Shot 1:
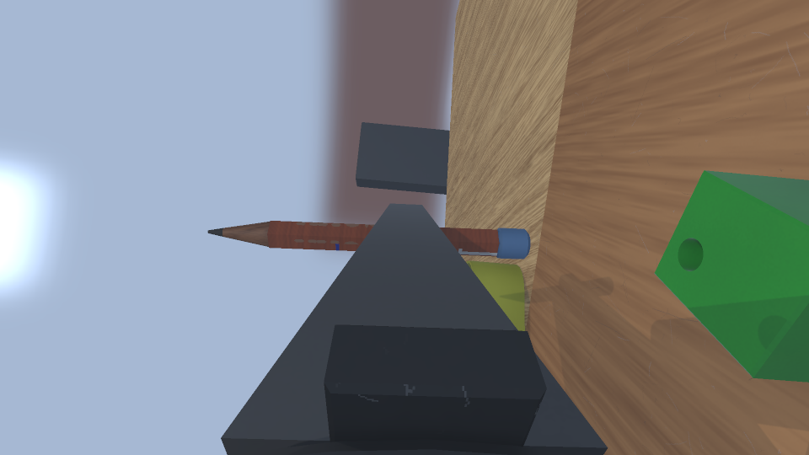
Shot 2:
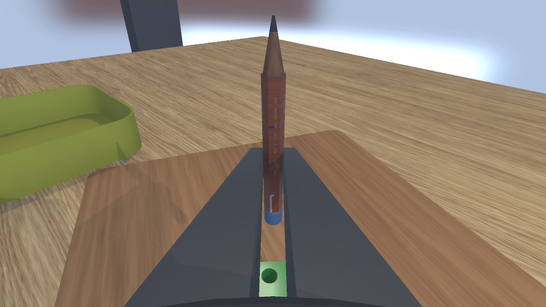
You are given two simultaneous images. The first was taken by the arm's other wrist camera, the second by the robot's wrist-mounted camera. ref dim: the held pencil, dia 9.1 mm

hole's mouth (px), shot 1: (690, 254)
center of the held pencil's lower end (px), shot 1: (526, 244)
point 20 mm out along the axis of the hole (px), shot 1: (627, 249)
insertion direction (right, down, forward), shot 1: [1.00, 0.09, 0.04]
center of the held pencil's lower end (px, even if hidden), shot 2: (273, 219)
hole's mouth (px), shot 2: (269, 275)
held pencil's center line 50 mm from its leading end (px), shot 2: (273, 135)
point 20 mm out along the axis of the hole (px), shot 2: (270, 255)
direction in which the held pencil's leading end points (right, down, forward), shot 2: [0.00, 0.83, 0.55]
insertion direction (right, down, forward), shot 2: [-0.04, 0.84, 0.54]
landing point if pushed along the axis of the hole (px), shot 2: (269, 278)
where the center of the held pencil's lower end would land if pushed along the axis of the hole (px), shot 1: (694, 258)
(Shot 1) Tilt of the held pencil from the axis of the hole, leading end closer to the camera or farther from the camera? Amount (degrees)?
closer, 1 degree
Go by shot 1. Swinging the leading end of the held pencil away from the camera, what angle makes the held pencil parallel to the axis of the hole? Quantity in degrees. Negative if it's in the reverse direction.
+1
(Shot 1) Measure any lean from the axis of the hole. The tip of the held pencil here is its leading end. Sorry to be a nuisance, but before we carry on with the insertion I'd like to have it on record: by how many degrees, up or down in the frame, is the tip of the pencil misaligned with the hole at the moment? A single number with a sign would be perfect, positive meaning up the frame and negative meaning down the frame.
+3°
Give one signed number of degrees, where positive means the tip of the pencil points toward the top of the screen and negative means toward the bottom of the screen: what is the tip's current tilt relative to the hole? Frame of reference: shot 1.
3
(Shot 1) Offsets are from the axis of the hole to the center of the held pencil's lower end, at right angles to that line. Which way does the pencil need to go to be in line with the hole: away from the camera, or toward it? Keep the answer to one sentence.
It needs to go away from the camera.
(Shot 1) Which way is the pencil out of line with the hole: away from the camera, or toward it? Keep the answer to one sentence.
It is out of line toward the camera.
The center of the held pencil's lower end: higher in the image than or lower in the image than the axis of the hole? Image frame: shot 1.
lower
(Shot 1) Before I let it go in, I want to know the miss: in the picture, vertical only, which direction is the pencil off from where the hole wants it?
Down
